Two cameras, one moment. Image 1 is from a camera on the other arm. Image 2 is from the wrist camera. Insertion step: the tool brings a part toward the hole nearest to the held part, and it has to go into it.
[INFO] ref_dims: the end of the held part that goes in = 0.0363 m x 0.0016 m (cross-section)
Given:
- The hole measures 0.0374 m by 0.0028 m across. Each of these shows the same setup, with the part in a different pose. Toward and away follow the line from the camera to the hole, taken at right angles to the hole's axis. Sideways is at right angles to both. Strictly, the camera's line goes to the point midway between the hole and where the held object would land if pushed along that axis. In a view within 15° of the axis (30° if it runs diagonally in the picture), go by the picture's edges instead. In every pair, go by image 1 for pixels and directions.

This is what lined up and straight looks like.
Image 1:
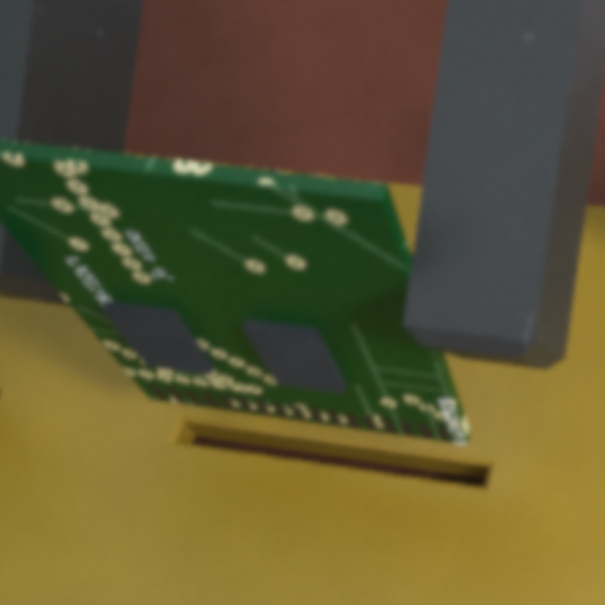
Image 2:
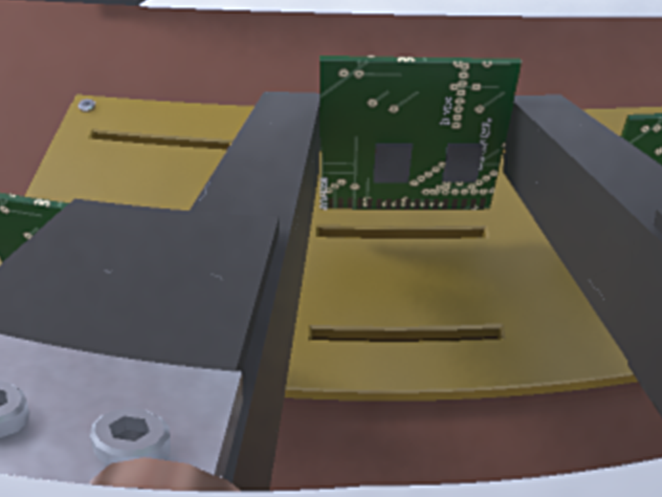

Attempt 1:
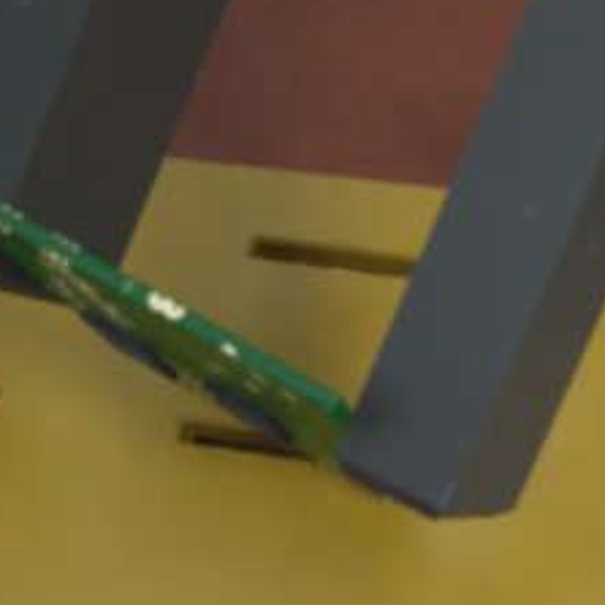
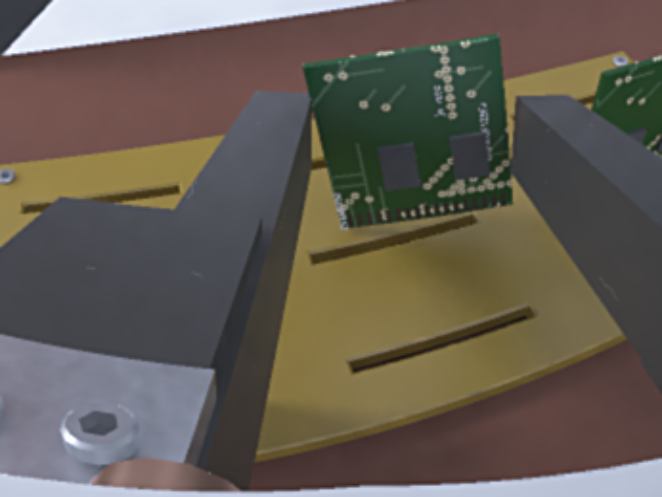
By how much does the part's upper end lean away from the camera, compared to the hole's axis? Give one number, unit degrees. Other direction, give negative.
-14
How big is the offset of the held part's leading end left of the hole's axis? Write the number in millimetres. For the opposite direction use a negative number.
+4.5
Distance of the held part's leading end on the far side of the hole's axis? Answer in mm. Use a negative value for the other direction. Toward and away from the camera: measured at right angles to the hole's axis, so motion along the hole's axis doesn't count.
+4.6
